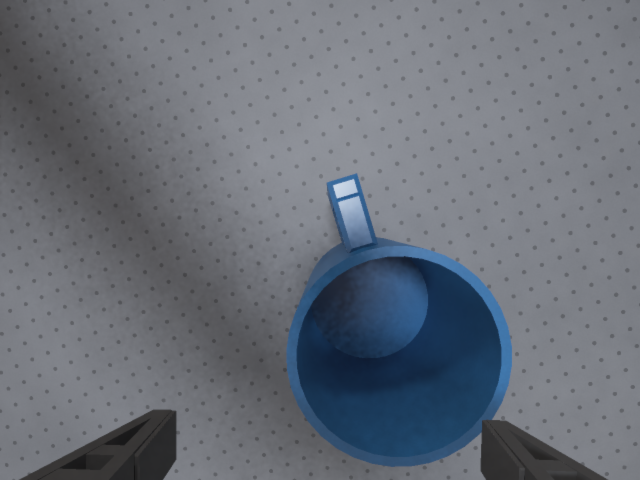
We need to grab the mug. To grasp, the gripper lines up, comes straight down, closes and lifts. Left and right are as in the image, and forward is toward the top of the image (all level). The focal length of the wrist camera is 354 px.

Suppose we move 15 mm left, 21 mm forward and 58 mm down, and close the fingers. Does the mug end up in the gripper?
Yes.

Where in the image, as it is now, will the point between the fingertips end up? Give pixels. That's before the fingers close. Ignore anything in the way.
(292, 302)

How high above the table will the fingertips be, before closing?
72 mm
